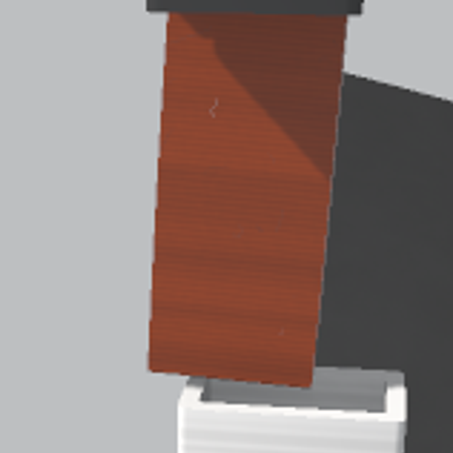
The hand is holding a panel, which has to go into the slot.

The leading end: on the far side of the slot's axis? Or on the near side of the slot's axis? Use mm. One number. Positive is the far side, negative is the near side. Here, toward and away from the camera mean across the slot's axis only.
+2.0

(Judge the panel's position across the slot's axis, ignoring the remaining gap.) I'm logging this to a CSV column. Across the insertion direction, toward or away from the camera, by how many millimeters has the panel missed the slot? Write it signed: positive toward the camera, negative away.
-2.0

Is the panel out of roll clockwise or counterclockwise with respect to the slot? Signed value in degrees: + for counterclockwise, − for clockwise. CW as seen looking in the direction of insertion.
0

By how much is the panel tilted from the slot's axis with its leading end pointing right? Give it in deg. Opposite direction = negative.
-3

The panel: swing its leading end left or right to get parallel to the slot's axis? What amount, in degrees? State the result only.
3° right

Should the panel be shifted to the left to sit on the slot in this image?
No

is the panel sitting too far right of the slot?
no

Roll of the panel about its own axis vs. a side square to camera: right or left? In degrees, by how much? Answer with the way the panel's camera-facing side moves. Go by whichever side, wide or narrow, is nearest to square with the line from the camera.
5° left

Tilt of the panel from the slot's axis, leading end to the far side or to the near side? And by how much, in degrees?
1° to the near side

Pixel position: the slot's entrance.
(295, 389)

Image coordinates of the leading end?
(233, 368)

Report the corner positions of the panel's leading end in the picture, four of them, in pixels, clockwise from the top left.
(160, 348), (315, 364), (311, 389), (147, 372)

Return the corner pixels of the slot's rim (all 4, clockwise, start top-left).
(211, 366), (386, 377), (386, 413), (198, 401)

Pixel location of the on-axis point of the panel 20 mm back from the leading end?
(248, 158)

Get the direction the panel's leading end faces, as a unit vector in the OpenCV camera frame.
[-0.08, 0.93, 0.35]

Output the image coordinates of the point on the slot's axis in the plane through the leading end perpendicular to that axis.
(295, 378)

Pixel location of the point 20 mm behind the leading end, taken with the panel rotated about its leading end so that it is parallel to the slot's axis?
(237, 158)

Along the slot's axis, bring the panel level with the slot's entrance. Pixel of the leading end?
(233, 379)
